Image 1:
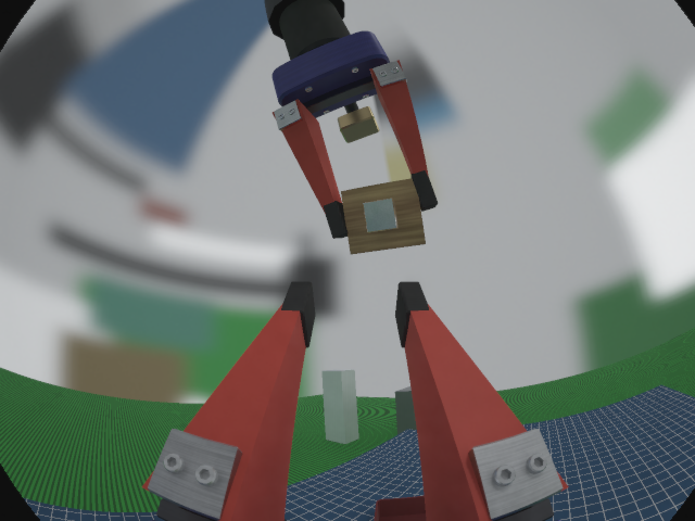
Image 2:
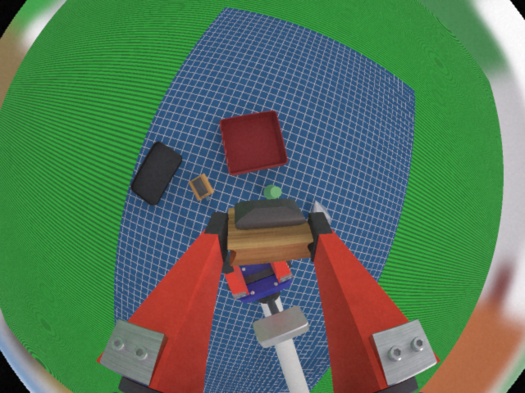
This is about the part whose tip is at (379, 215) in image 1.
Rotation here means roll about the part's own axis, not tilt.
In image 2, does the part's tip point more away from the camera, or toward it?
away

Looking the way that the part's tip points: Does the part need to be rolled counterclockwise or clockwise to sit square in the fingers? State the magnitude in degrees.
clockwise, 9.5°

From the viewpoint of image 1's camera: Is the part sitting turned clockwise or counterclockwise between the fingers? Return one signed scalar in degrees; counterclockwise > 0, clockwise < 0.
-9.5

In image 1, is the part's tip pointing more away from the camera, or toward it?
toward
